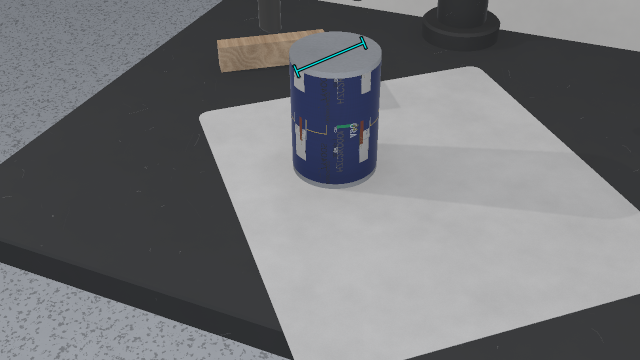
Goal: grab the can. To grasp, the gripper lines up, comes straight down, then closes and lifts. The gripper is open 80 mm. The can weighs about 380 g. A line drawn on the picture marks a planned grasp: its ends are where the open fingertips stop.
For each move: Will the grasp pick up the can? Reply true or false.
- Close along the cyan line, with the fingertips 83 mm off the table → false
